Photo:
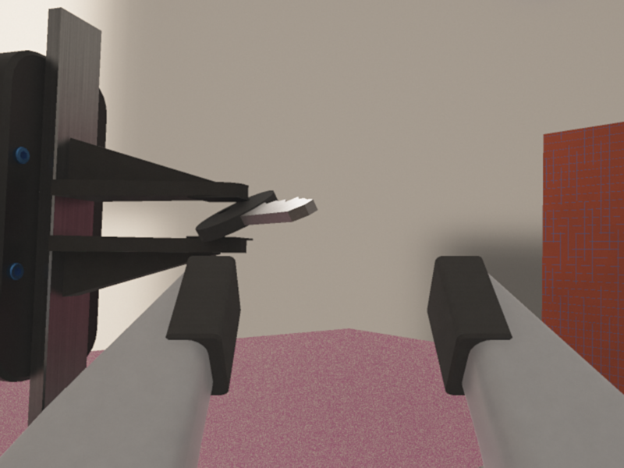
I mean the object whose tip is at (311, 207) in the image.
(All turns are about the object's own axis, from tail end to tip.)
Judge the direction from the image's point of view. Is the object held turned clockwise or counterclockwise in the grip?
Counterclockwise
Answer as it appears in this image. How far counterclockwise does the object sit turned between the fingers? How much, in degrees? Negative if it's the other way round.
30.9
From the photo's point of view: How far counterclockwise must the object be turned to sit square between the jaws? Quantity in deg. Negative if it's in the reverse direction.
-30.9
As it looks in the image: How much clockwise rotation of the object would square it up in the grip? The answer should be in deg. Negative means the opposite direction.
30.9
